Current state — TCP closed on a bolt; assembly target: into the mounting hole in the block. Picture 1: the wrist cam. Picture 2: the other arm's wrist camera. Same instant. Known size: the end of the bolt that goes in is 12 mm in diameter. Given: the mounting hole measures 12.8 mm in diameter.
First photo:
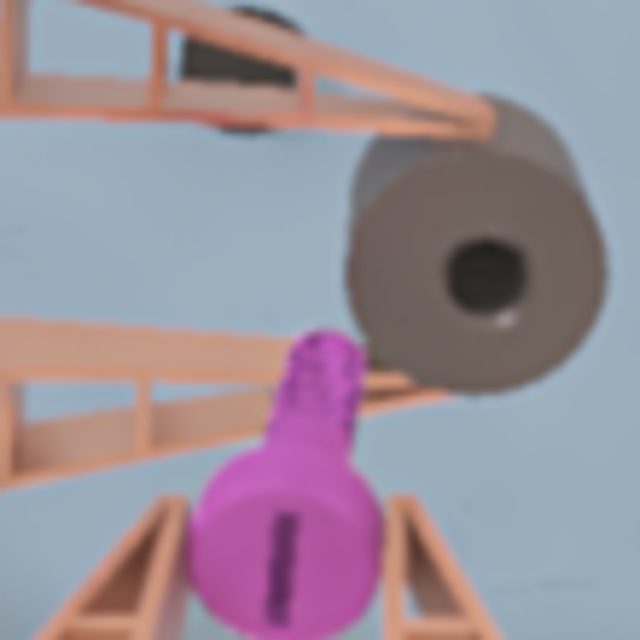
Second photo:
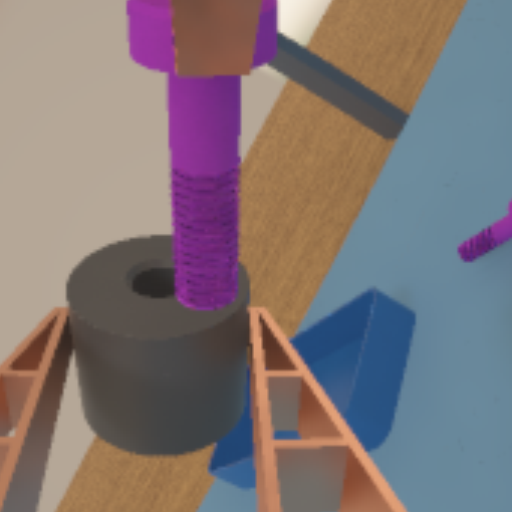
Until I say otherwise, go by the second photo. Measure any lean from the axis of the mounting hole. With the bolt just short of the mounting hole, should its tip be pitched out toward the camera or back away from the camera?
Out toward the camera
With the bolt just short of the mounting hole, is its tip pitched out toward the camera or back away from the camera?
Back away from the camera
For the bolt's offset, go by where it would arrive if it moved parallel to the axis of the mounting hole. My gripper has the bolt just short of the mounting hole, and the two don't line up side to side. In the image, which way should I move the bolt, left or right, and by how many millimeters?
Left, 9.3 mm
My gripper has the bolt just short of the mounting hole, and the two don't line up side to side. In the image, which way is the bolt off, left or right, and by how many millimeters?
Right, 9.3 mm
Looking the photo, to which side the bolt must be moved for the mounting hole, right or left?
Left
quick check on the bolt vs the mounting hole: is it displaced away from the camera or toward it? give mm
toward the camera, 23.5 mm
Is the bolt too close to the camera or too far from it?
Too close
